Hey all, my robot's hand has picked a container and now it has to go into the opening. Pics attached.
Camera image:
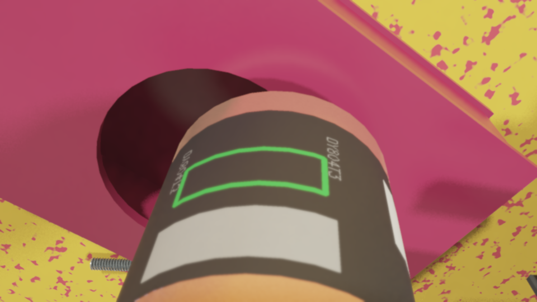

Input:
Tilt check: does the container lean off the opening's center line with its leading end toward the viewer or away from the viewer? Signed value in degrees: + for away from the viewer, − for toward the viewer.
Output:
-2
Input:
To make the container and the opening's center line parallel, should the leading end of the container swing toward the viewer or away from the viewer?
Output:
away
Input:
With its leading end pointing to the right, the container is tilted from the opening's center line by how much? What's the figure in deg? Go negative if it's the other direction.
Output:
+4
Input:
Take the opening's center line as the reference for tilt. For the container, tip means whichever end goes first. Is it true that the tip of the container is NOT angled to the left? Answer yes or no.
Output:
yes
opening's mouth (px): (203, 166)
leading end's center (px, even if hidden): (279, 182)
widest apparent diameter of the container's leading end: 198 px
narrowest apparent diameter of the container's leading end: 157 px
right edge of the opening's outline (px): (307, 175)
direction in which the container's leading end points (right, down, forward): [0.07, -0.56, 0.83]
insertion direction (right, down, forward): [0.00, -0.53, 0.85]
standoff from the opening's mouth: 6.9 mm
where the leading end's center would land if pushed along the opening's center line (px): (278, 169)
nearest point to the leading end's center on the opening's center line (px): (201, 179)
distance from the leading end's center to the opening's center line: 23.5 mm
